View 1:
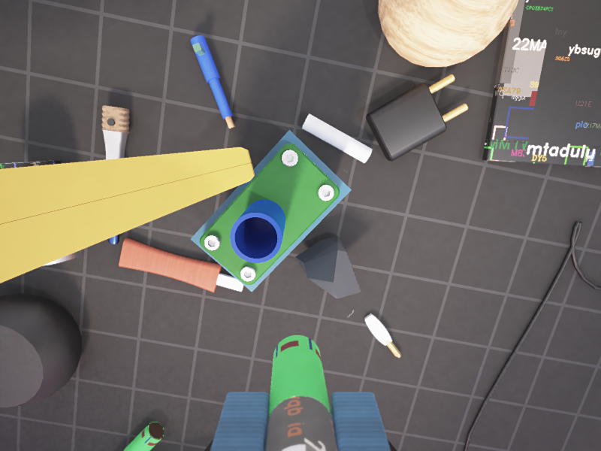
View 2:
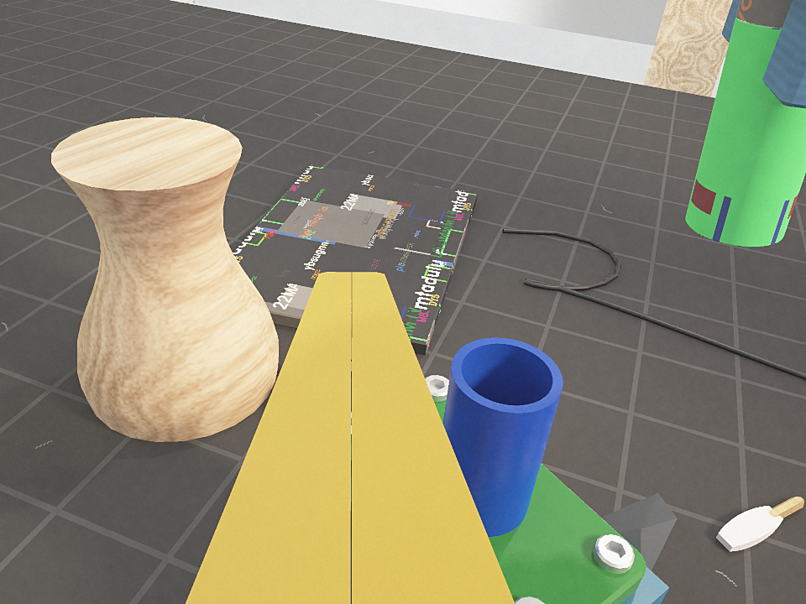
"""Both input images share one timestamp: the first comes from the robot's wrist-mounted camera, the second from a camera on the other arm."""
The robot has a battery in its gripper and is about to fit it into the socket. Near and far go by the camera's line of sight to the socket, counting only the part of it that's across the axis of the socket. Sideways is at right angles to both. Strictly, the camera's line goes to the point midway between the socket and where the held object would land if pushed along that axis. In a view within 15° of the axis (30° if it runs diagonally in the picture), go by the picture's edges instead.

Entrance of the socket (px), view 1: [256, 238]
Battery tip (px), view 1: [296, 356]
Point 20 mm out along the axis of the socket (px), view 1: [247, 254]
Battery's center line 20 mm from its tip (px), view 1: [298, 396]
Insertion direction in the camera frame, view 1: [0.00, -0.22, 0.98]
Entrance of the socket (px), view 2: [506, 372]
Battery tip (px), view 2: [733, 227]
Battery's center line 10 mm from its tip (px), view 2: [750, 167]
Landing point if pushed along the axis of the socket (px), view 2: [683, 348]
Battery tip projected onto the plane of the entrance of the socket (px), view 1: [297, 318]

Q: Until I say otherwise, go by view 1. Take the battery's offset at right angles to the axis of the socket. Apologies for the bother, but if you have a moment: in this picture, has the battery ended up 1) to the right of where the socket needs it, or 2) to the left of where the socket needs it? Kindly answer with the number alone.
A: 1

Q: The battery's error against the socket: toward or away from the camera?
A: Away

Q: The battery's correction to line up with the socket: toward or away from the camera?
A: Toward

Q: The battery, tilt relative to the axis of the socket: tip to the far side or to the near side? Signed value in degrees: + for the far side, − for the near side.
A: 5

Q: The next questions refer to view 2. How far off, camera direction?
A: 21.7 mm too far from the camera.

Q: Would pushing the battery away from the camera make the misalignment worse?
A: Yes
